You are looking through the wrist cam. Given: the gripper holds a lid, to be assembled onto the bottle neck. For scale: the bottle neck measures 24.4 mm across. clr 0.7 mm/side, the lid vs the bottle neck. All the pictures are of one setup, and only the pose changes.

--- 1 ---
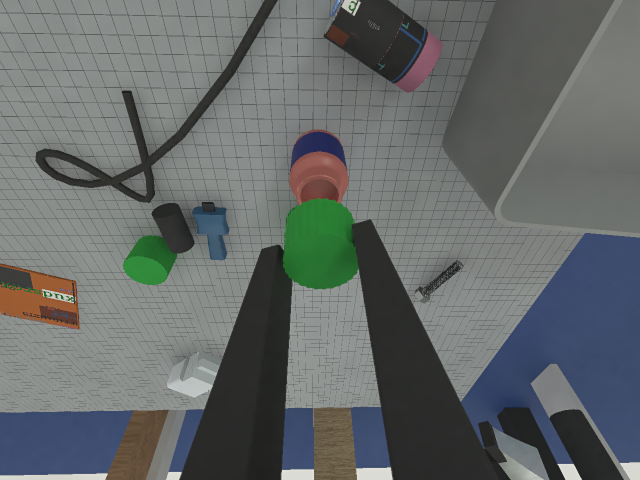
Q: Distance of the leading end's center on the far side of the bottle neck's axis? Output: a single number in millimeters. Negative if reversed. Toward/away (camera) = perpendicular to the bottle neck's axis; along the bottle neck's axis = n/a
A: 0

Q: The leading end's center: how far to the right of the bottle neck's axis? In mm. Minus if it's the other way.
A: 0

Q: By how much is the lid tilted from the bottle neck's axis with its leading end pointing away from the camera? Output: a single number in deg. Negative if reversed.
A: 0
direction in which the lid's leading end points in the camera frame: [-0.02, -0.65, 0.76]
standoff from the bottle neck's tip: 26 mm

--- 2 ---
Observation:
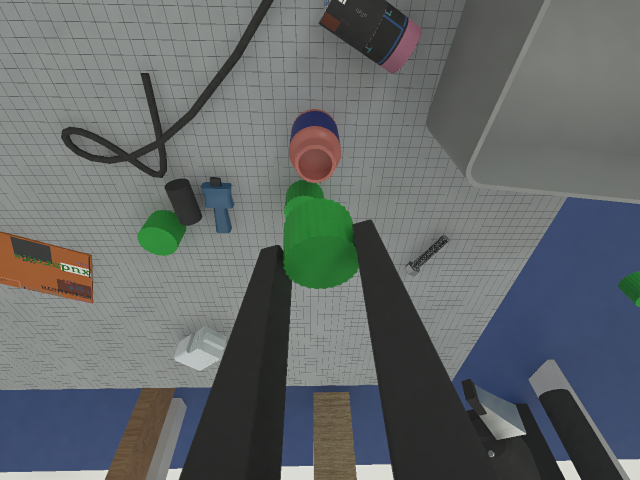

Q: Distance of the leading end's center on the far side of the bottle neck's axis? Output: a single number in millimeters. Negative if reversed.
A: 2

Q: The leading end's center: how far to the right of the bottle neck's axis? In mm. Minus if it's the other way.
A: 1

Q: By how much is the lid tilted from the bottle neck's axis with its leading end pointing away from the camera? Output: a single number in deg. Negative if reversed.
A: -2
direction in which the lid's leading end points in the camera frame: [-0.08, -0.67, 0.74]
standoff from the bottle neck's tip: 57 mm

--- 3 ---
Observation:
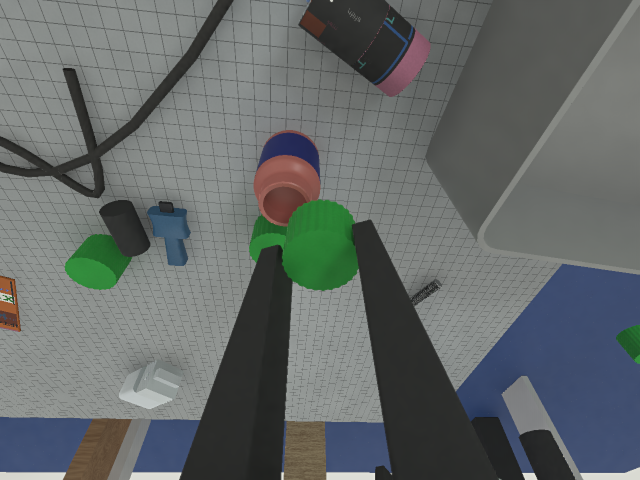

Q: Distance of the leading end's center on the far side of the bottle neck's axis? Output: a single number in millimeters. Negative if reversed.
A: 7

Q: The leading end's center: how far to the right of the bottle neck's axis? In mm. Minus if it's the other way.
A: 17

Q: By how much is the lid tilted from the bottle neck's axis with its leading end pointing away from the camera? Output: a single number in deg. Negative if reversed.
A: 5
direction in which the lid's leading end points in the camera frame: [0.02, -0.58, 0.82]
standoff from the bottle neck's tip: 8 mm

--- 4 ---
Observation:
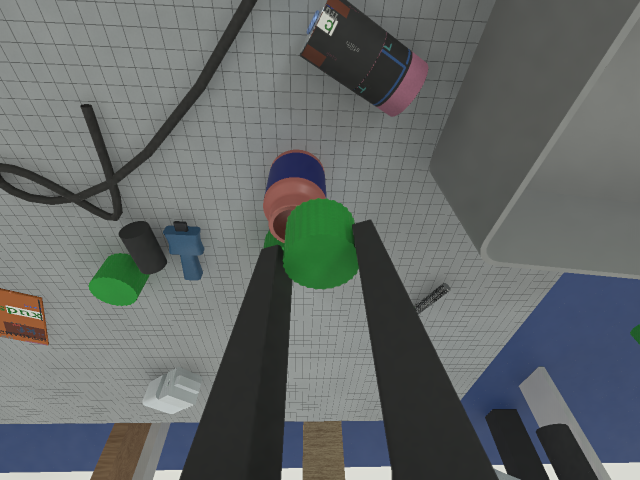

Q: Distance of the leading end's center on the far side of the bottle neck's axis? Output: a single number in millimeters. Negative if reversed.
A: -5

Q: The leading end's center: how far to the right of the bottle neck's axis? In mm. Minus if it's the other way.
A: 12

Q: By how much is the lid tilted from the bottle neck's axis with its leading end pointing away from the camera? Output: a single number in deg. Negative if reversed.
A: 0
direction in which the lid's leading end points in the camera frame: [-0.02, -0.65, 0.76]
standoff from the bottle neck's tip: 7 mm

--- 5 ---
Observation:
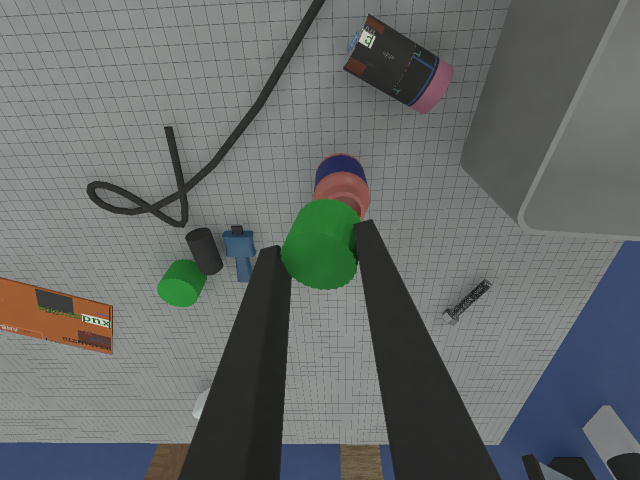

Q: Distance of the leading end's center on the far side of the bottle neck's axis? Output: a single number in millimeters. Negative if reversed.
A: -8

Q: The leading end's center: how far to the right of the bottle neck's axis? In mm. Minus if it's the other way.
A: -7

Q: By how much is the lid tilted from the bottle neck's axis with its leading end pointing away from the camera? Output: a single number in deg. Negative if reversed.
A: -4
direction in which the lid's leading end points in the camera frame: [0.22, -0.62, 0.76]
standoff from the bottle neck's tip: 28 mm

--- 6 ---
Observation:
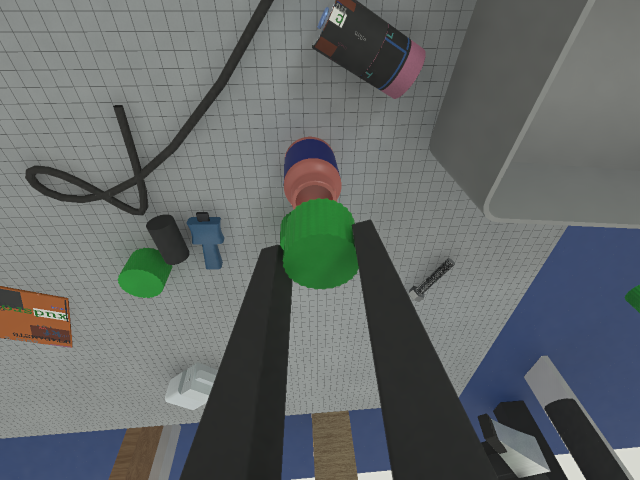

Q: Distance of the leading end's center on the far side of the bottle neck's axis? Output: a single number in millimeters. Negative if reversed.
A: -4

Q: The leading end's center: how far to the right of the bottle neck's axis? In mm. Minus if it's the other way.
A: 1

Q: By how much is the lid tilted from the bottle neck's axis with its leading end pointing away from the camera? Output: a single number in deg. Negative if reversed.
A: -1
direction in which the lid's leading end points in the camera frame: [-0.02, -0.65, 0.76]
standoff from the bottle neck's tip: 28 mm

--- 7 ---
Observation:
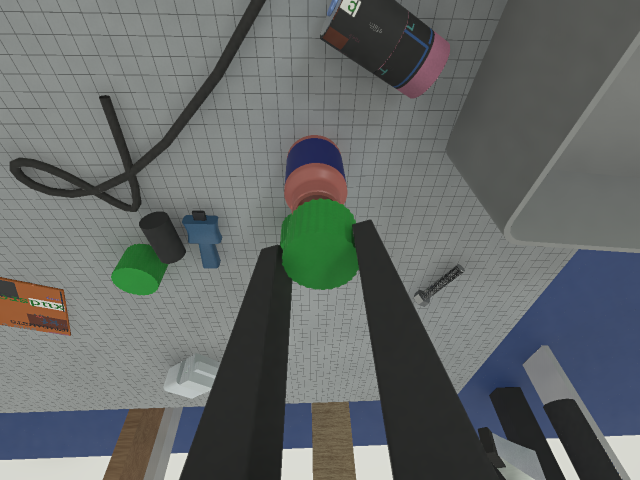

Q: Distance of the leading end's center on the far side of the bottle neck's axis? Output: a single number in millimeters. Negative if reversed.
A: 0

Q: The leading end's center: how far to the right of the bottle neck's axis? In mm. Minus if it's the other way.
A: 2

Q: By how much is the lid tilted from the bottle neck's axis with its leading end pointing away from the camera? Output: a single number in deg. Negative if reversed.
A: 5
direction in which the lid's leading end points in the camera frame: [0.03, -0.62, 0.79]
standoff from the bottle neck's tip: 12 mm

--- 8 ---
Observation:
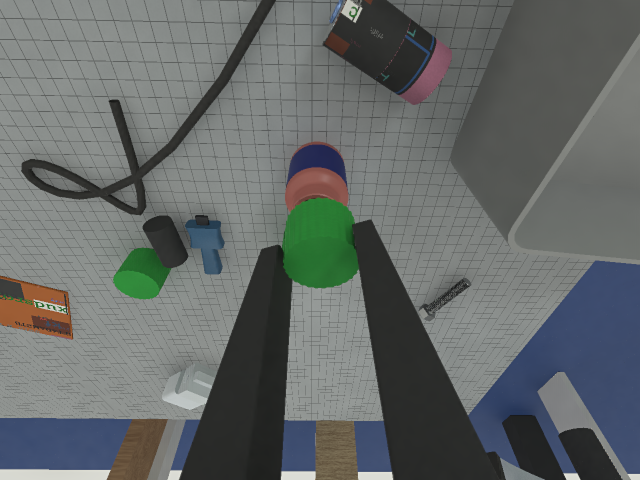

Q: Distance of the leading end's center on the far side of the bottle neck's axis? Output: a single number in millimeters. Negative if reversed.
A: -2

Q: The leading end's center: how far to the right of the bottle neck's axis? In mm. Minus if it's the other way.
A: 2

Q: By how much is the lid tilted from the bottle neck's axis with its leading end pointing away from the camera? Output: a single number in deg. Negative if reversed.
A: -4
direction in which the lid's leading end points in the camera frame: [-0.03, -0.69, 0.72]
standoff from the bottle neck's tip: 10 mm
